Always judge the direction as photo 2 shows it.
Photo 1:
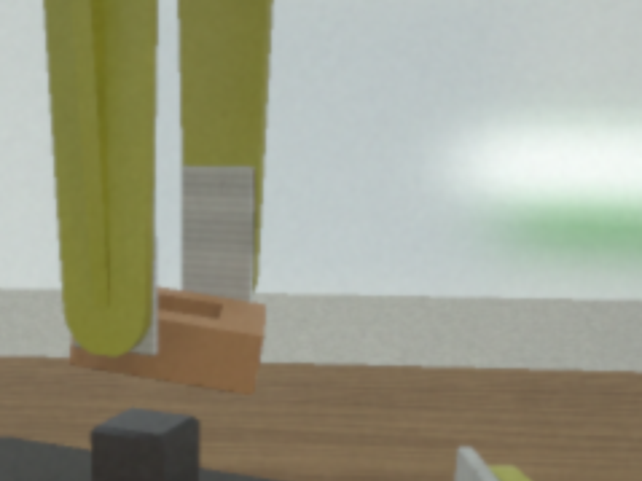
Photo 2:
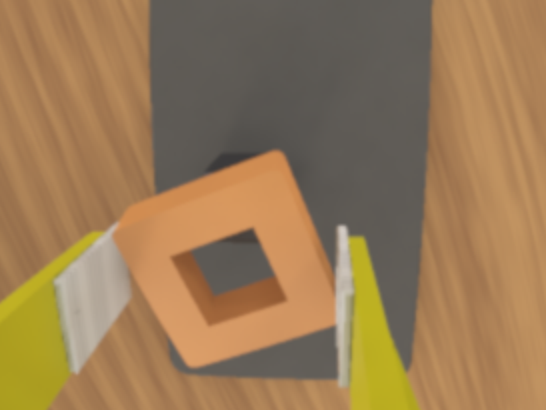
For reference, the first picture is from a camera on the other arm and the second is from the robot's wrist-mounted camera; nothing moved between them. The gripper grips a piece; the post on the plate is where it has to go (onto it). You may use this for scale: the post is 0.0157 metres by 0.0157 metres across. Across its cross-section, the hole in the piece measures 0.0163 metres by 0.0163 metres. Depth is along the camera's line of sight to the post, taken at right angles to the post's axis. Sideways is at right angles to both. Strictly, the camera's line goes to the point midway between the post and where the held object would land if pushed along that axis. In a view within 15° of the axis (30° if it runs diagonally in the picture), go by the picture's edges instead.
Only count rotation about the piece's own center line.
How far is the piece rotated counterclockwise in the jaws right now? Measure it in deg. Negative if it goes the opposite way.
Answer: 21

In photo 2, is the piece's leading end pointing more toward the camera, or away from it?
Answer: Away

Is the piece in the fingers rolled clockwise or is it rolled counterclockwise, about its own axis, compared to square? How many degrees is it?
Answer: Counterclockwise, 21°
